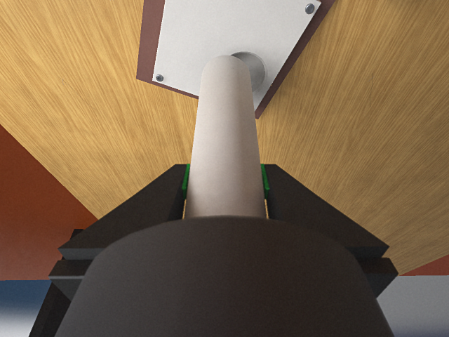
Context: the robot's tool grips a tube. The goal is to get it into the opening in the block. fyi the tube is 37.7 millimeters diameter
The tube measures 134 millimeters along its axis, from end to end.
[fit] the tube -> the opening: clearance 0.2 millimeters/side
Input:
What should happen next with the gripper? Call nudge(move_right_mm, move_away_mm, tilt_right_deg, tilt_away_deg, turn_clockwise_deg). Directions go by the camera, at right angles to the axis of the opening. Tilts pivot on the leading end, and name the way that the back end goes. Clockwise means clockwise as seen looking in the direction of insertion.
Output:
nudge(13.7, 8.8, 0, 0, 0)

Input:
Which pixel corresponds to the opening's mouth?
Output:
[242, 76]

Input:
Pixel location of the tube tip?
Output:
[226, 79]

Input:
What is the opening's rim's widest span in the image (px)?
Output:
45

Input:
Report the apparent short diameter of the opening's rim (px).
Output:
41

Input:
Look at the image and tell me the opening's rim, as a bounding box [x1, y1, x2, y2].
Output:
[220, 54, 265, 96]

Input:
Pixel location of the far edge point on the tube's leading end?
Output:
[227, 100]

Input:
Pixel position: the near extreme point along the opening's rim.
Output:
[242, 54]

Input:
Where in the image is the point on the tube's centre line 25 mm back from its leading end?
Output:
[225, 99]

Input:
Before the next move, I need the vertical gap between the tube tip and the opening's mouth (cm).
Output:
1.77

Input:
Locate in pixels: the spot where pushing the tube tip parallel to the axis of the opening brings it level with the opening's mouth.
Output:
[226, 67]
